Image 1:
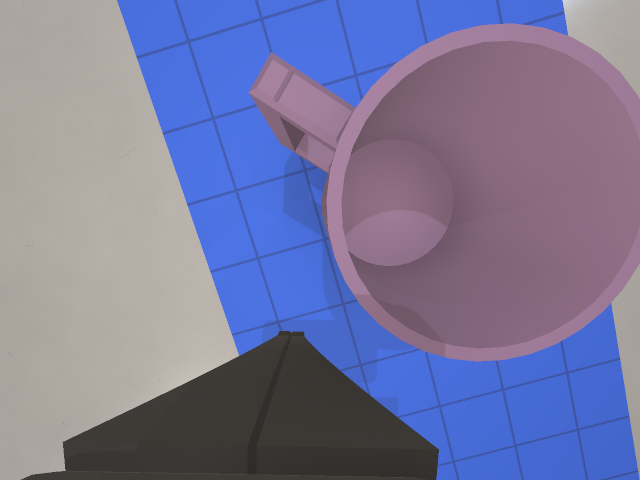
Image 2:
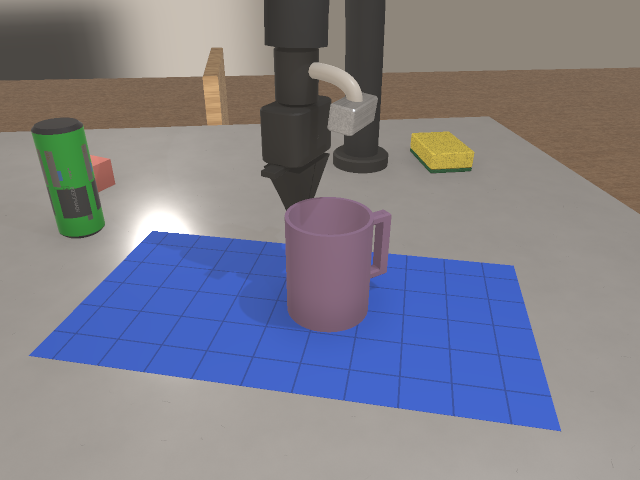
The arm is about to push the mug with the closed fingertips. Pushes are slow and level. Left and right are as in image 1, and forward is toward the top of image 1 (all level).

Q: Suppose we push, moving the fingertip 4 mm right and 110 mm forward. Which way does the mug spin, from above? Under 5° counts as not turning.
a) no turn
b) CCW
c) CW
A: c

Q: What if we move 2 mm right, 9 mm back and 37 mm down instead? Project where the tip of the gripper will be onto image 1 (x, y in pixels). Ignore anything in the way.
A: [301, 327]

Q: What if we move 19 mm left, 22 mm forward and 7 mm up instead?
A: [241, 300]

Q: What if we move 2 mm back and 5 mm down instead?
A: [292, 340]

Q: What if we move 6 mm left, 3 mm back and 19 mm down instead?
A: [283, 330]

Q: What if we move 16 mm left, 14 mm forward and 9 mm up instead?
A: [249, 321]

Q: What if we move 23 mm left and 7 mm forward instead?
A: [238, 327]
